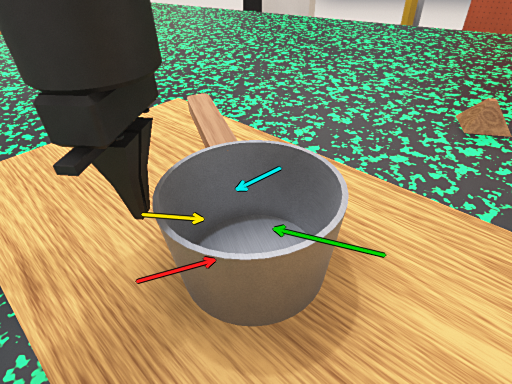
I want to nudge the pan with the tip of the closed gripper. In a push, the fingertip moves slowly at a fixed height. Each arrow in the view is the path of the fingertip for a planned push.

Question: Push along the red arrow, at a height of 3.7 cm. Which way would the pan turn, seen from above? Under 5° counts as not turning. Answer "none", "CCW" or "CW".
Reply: CCW
